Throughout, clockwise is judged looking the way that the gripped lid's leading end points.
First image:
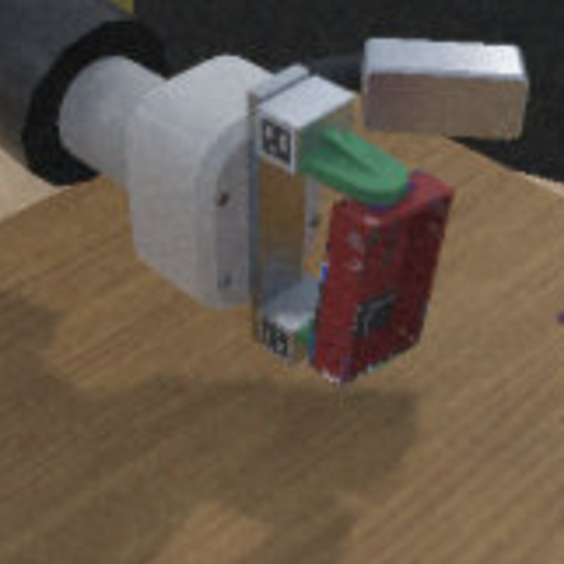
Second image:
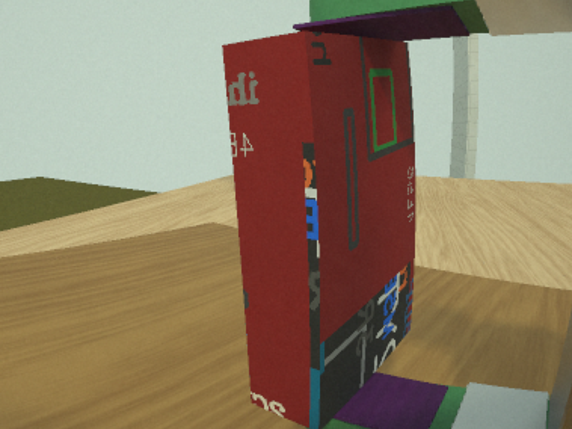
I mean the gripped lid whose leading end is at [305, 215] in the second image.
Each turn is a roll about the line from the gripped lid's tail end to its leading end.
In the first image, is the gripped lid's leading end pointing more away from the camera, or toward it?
toward
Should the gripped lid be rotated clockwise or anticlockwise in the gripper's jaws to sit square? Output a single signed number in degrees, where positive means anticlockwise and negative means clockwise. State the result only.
-8
